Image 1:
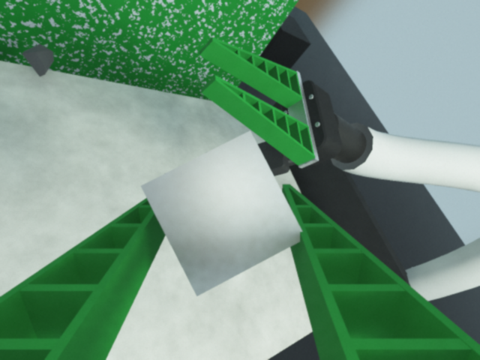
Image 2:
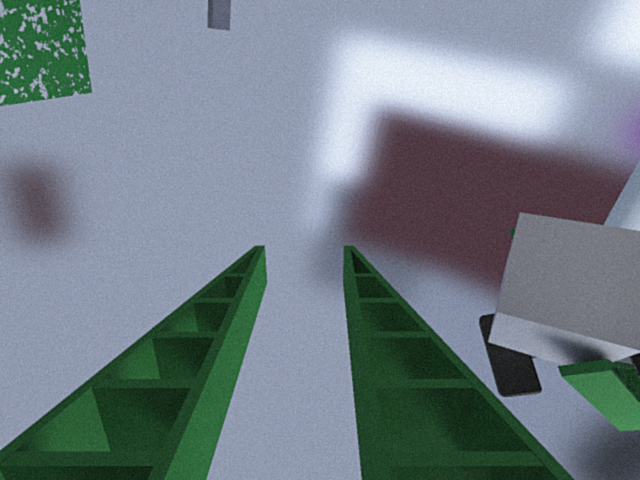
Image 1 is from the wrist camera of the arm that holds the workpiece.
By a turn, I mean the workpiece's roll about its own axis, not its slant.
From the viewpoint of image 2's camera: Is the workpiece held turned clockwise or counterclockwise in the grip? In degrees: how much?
27 degrees clockwise
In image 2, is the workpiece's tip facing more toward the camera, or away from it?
toward
